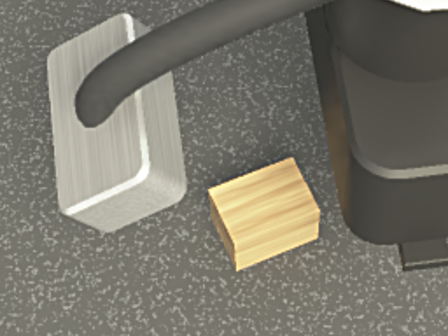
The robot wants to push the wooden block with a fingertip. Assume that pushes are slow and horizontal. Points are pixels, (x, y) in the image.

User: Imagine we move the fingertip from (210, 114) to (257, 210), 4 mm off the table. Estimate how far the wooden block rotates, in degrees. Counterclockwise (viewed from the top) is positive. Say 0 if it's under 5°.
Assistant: 0
